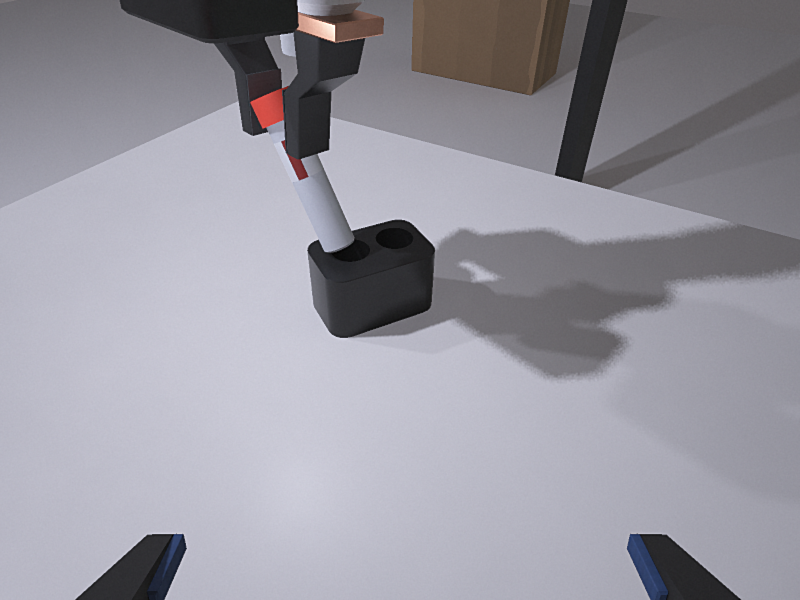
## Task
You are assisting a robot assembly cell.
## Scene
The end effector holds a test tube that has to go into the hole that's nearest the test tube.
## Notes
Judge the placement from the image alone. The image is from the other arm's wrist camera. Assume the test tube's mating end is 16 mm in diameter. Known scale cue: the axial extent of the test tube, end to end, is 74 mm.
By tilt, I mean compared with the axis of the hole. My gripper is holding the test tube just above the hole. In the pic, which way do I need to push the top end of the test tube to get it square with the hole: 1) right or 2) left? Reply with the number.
1
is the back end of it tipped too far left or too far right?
left
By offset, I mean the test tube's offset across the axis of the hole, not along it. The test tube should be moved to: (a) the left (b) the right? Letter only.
b
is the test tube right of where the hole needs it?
no
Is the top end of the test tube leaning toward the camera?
No
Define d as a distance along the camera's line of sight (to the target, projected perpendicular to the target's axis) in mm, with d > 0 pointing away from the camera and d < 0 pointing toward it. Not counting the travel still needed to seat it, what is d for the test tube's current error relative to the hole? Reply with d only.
-2.3
